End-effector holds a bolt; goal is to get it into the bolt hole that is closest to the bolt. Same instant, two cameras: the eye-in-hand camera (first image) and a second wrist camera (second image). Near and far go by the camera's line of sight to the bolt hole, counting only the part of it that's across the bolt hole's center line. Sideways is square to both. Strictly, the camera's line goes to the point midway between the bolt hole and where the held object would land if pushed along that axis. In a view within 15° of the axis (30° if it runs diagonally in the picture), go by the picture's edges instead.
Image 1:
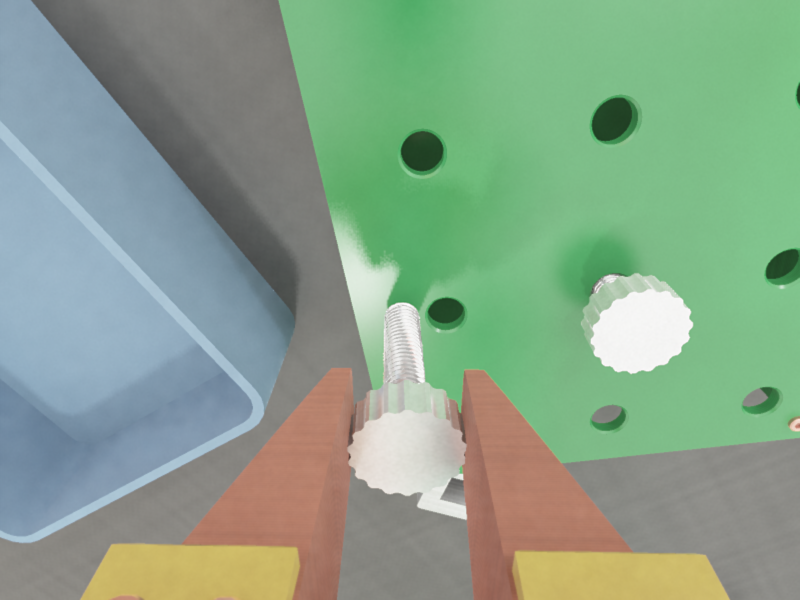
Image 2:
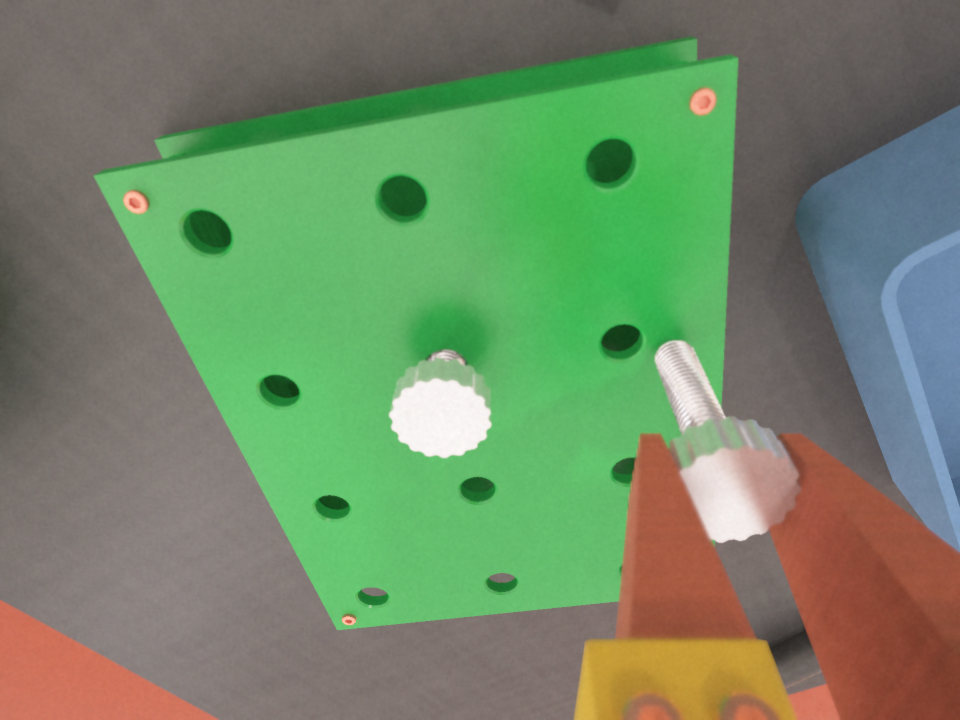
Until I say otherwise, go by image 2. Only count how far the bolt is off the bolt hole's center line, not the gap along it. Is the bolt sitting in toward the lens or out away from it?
out
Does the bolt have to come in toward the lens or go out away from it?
in
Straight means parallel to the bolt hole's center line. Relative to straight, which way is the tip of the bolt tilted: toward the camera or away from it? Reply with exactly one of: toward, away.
away
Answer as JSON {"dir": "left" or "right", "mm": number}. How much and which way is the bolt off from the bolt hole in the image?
{"dir": "right", "mm": 8.7}
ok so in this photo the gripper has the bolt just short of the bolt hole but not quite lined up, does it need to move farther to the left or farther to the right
farther to the left
